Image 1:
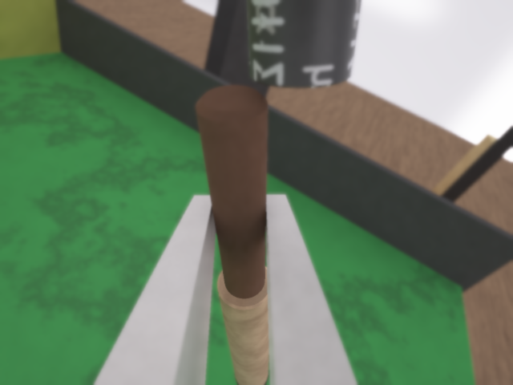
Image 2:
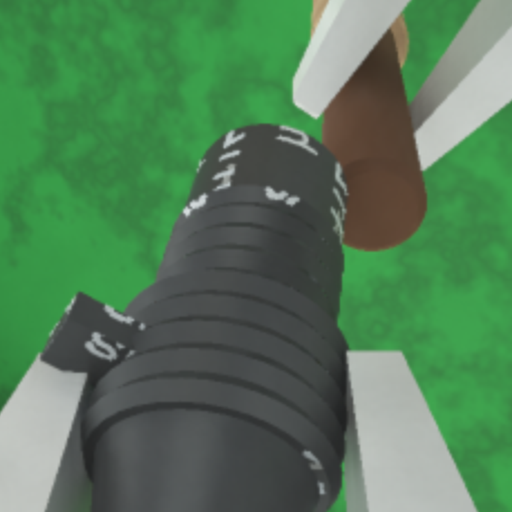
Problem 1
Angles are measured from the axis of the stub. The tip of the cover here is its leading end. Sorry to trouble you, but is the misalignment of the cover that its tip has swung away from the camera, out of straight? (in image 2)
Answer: No
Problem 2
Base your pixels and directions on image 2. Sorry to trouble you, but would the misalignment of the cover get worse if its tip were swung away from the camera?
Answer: No
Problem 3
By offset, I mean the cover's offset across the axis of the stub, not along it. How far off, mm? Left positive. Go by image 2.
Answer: 11.0 mm
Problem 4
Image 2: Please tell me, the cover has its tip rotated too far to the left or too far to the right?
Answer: Too far to the right.
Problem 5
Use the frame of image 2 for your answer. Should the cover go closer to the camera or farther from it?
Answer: Farther
